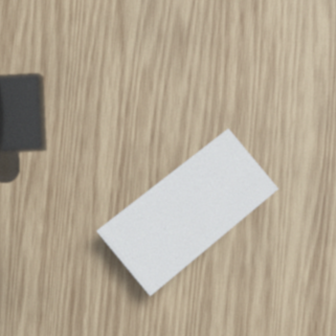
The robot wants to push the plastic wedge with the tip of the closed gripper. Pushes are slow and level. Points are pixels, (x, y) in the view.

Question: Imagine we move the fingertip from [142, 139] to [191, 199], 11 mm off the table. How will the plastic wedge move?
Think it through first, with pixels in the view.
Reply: In the view, it goes mostly down.
The center of mass is at [173, 223].
The push's line passes right of the center of mass.
Pushing down, right of the center of mass, turns it clockwise.
Answer: It slides, and turns clockwise by about 35° (seen from above).
